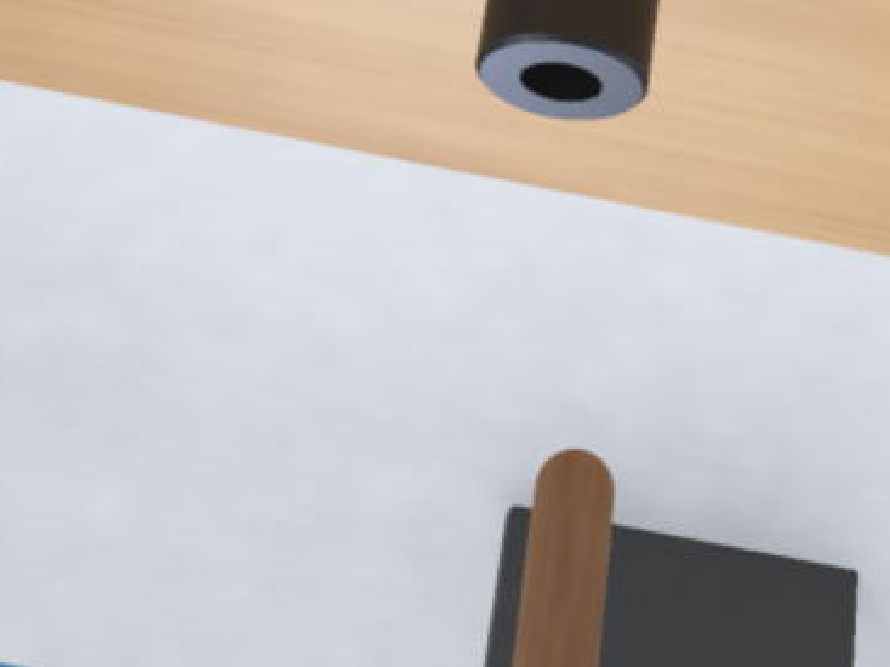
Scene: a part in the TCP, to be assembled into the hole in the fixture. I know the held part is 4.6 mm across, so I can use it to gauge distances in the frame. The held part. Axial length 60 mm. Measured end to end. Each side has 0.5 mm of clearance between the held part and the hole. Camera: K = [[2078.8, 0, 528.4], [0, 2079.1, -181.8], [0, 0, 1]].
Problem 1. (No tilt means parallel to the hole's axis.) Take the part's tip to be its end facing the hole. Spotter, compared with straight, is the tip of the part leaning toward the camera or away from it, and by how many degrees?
Away from the camera, 6°
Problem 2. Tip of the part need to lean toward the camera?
Yes
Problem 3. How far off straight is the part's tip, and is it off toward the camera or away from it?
6°, away from the camera
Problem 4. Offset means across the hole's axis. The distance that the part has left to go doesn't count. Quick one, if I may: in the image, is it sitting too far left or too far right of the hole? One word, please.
right
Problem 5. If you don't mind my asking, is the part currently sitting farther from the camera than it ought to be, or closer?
closer
